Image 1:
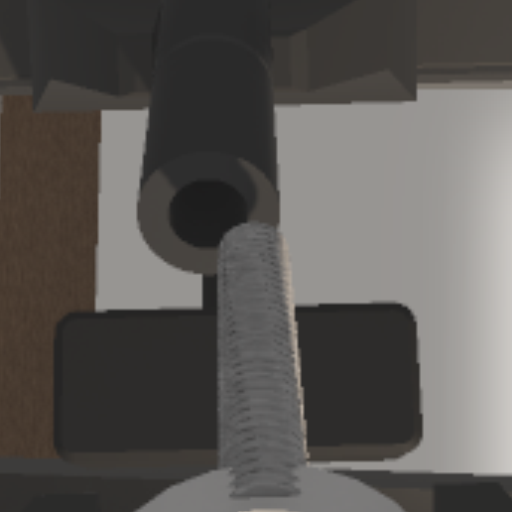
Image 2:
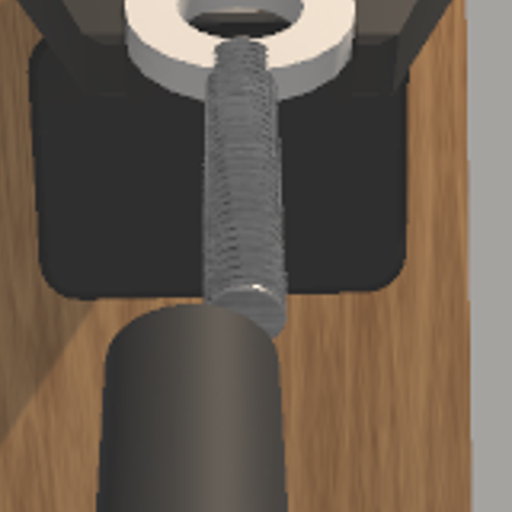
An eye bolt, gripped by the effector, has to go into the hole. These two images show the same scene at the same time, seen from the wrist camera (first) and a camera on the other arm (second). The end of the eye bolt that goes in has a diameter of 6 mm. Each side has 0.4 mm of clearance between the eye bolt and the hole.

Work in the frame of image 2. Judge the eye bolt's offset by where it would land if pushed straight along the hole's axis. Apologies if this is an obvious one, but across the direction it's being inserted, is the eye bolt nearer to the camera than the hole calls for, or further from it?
nearer
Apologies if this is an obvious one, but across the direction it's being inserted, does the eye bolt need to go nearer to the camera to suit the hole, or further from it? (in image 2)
further
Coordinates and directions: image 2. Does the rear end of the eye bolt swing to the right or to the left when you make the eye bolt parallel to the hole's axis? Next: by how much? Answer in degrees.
1 degree left
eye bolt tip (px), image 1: [253, 250]
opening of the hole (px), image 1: [208, 214]
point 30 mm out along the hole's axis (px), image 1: [200, 454]
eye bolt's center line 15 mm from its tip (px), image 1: [258, 361]
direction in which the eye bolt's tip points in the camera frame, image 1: [-0.02, -0.46, 0.89]
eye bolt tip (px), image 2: [245, 319]
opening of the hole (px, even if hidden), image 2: [192, 367]
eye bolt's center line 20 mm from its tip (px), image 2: [241, 144]
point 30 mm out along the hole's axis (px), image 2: [192, 111]
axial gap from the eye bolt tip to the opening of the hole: 3 mm
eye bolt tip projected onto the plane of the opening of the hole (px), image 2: [246, 348]
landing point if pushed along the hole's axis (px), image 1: [252, 232]
